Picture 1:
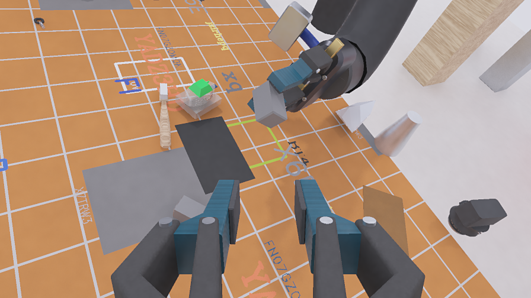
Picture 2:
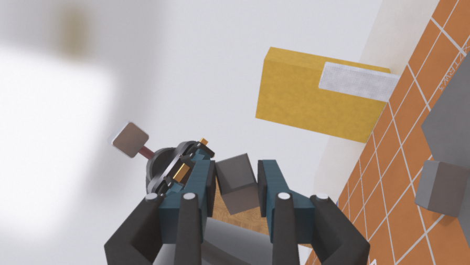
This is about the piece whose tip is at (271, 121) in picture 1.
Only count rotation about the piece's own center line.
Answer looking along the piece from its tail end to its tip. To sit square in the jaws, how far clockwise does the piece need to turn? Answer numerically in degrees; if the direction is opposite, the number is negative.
14.7
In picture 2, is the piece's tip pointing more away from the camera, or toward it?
away
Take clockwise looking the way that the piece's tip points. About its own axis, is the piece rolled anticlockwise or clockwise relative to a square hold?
anticlockwise
